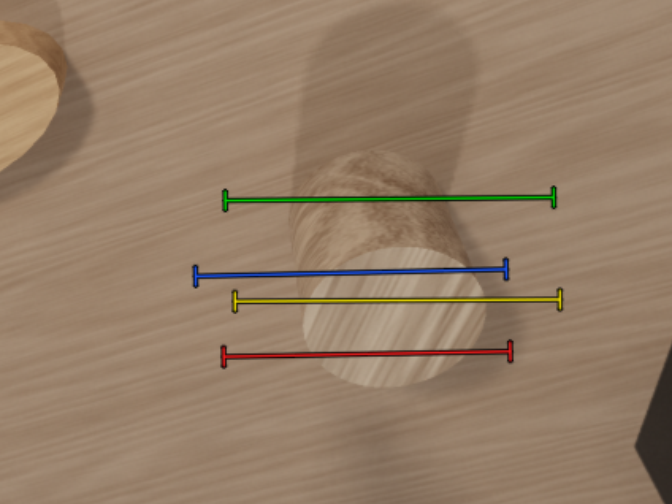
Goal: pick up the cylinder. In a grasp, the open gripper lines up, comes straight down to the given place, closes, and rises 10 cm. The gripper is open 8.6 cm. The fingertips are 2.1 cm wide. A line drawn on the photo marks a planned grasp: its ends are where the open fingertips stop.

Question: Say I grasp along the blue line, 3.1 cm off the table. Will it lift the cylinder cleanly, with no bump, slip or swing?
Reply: Yes
